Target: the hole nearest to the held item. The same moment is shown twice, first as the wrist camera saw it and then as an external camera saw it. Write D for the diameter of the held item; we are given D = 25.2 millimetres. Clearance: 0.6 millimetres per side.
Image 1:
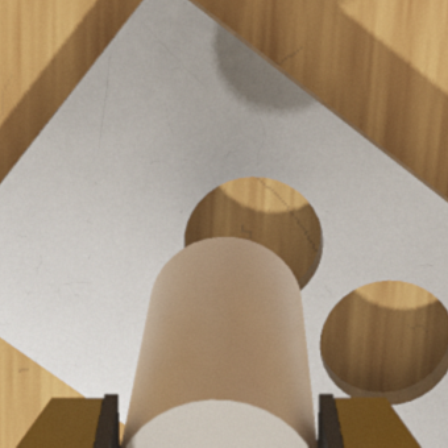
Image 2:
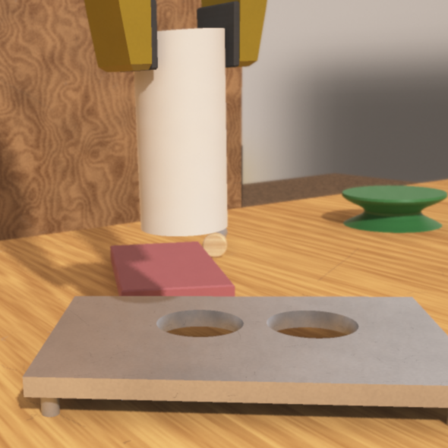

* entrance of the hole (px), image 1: (253, 243)
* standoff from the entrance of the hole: 30.7 mm
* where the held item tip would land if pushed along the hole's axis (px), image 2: (185, 326)
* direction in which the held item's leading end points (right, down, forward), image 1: [0.02, -0.27, 0.96]
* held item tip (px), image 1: (225, 309)
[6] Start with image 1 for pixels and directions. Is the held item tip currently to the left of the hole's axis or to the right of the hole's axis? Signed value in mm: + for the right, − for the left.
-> -5.4
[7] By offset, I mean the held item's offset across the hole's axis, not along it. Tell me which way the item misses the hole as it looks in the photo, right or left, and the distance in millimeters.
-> Left, 5.4 millimeters
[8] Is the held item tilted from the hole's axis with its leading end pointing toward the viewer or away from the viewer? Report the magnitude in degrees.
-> 0.2° toward
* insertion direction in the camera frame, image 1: [0.00, -0.26, 0.97]
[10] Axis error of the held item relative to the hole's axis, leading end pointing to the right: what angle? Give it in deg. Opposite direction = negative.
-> 1.4
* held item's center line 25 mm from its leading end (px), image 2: (181, 140)
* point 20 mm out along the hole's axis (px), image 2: (199, 259)
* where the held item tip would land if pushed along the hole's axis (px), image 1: (224, 243)
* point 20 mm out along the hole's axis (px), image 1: (256, 284)
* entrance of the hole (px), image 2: (199, 322)
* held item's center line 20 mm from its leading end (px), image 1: (223, 364)
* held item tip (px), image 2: (183, 226)
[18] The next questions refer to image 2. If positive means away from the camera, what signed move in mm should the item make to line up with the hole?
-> +3.1 mm
